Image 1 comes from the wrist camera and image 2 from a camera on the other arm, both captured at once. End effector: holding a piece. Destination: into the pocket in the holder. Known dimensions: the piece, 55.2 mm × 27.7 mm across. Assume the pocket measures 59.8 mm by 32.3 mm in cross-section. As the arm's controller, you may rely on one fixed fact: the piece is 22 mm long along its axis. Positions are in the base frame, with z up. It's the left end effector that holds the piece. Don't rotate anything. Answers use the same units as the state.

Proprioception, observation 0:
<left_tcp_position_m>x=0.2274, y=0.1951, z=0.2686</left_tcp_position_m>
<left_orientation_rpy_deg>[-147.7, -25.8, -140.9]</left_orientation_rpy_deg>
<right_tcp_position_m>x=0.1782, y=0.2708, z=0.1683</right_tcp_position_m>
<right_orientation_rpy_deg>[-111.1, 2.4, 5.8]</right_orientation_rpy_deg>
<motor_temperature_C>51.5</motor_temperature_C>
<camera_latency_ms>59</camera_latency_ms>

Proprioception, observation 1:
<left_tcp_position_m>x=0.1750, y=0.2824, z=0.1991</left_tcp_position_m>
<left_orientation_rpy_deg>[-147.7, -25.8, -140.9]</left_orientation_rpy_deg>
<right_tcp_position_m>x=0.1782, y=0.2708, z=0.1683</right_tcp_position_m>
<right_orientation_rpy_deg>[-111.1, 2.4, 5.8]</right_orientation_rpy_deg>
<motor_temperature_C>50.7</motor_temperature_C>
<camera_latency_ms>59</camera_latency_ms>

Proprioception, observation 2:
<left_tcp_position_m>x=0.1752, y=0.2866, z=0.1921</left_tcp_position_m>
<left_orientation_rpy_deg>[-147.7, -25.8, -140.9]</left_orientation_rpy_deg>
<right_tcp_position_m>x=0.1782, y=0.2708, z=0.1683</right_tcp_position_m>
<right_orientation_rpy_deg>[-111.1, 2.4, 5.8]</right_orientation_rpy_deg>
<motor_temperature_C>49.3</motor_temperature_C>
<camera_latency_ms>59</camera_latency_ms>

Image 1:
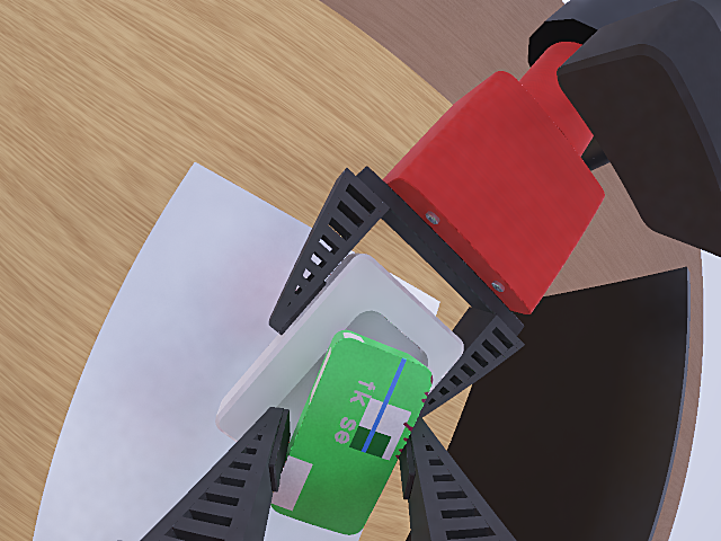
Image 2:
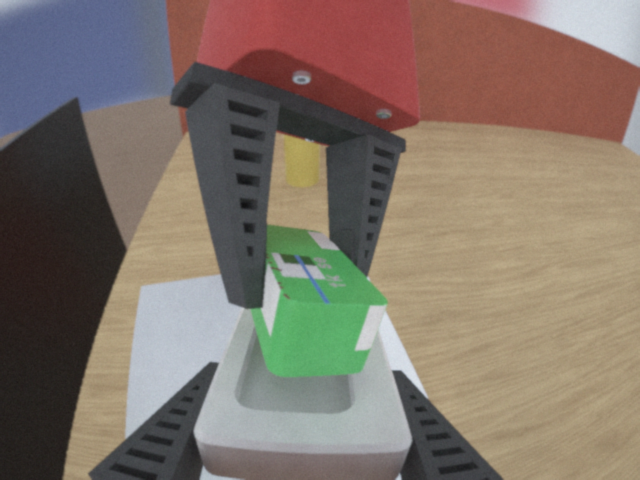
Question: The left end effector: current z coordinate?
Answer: 0.1921
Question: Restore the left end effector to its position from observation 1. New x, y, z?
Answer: x=0.1750, y=0.2824, z=0.1991
